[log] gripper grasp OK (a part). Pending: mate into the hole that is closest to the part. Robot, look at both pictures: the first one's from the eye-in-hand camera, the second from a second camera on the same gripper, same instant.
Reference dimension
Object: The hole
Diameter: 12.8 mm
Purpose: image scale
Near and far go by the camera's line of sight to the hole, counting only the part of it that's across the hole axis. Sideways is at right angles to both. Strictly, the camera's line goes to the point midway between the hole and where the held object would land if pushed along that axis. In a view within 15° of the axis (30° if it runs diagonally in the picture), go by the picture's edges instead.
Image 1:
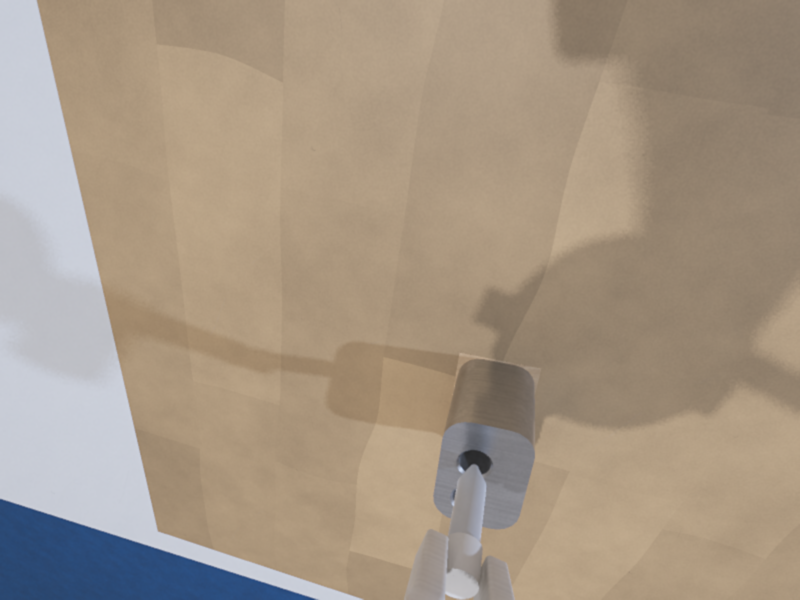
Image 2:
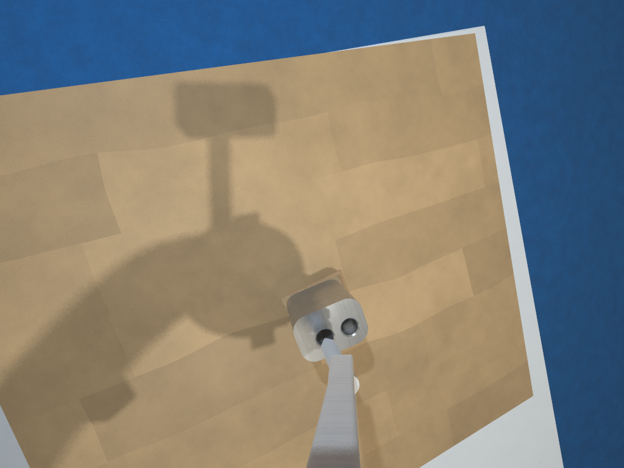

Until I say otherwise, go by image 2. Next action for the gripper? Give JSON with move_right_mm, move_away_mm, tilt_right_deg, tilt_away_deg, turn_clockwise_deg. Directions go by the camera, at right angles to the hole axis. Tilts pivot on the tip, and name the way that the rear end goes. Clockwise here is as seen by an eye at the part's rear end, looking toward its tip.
{"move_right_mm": 0.4, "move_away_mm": 0.1, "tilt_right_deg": 0, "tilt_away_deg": 0, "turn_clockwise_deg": 0}
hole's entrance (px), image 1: x=474, y=464
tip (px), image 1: x=474, y=467
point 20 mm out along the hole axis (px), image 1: x=469, y=501
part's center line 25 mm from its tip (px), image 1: x=467, y=515
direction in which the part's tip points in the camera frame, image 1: [0.23, -0.41, 0.88]
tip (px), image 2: x=325, y=339
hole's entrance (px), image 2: x=325, y=338
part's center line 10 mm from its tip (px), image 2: x=328, y=346
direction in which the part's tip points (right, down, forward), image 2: [-0.17, -0.12, 0.98]
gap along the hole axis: 2.0 mm
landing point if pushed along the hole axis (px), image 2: x=324, y=338
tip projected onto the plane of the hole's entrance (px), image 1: x=474, y=463
